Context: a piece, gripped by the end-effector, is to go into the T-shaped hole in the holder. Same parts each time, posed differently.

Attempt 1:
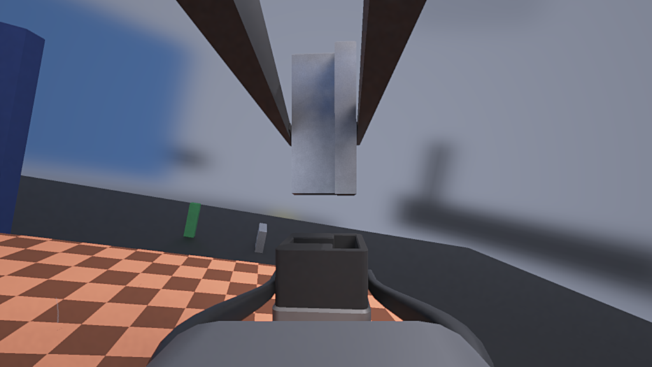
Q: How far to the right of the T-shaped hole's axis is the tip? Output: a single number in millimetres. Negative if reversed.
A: 0
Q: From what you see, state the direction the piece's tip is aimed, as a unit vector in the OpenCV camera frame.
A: [0.00, 1.00, -0.01]

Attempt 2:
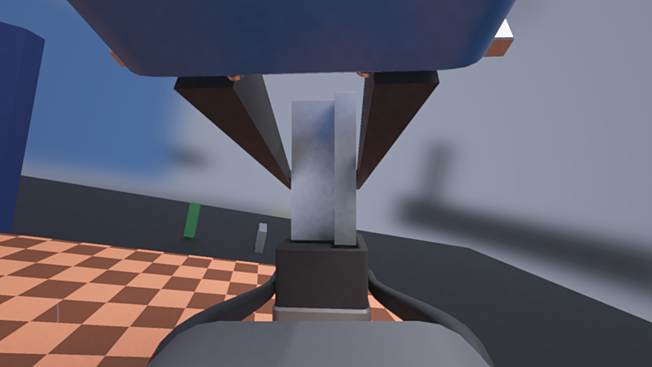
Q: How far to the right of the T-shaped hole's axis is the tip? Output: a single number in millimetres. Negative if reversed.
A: 0
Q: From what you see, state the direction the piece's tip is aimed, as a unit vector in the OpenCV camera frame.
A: [0.00, 1.00, -0.02]

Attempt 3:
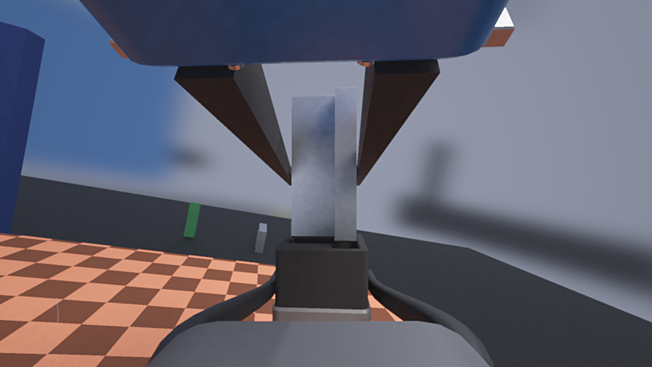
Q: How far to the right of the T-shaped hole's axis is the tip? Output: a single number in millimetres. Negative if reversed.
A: 0
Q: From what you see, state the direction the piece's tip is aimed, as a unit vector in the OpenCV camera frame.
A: [0.00, 1.00, -0.01]
